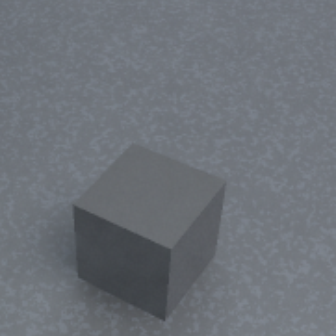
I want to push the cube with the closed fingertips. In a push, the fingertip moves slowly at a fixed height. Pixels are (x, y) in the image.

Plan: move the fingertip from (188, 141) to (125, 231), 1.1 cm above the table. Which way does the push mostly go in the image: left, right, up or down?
down

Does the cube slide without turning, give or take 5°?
No.
